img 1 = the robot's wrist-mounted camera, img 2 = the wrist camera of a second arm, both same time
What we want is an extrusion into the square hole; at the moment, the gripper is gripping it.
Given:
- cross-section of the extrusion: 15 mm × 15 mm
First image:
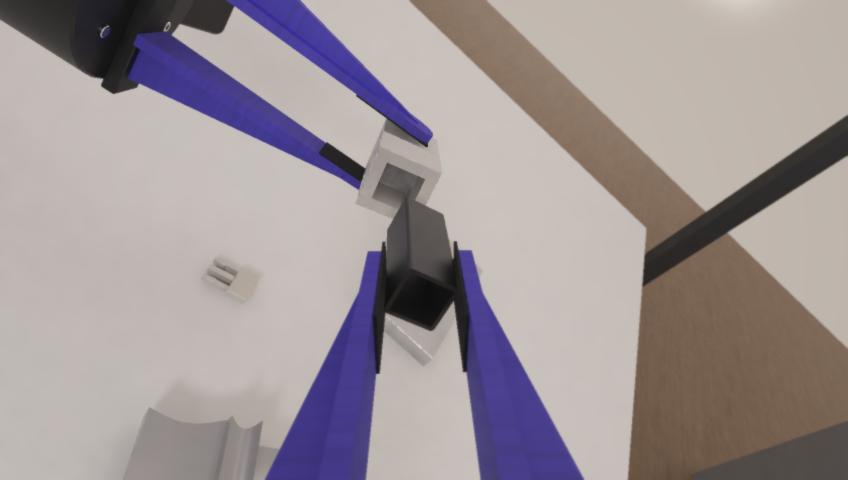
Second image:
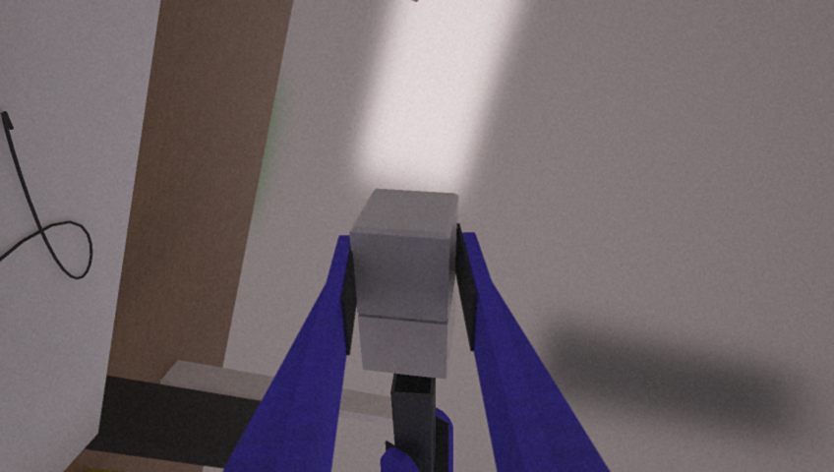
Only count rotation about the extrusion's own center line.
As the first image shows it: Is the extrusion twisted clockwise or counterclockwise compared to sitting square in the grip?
clockwise
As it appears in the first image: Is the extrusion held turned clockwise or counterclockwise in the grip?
clockwise
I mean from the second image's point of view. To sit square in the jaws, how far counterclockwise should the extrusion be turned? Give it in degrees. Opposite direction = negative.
-29
